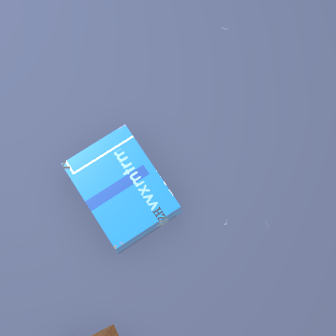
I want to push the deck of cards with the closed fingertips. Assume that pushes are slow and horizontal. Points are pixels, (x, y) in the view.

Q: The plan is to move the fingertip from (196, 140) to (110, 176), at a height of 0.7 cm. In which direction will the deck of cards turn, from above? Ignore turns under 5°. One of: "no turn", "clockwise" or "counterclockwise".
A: counterclockwise
